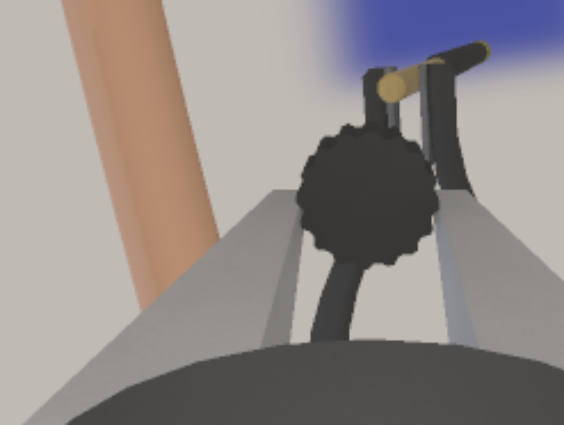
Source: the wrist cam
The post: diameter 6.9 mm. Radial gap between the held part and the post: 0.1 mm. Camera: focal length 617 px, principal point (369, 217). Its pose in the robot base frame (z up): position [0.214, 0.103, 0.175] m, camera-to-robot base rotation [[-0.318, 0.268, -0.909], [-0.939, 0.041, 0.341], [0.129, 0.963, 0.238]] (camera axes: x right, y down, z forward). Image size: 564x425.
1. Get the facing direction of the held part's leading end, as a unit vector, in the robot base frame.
[-0.95, 0.31, -0.07]
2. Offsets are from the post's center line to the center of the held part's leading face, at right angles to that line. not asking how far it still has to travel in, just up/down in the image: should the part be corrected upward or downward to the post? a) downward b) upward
b
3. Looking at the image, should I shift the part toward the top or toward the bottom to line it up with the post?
Shift it toward the top of the image.
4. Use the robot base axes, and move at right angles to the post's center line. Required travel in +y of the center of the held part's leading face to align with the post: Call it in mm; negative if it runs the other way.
-7
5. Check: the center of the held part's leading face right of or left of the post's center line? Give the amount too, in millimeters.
4 mm left
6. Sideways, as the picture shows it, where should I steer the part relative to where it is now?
Further right
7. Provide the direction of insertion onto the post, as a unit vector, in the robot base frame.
[-1.00, 0.00, -0.04]
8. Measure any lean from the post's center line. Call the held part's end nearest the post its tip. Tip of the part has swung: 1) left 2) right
1
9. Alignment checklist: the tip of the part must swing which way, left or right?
right
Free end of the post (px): (390, 88)
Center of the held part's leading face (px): (368, 186)
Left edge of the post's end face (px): (379, 88)
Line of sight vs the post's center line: 18°
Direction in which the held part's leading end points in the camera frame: [0.00, -0.31, 0.95]
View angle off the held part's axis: 15°
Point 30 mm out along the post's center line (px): (346, 107)
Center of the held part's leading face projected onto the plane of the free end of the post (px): (374, 181)
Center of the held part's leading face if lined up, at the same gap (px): (384, 91)
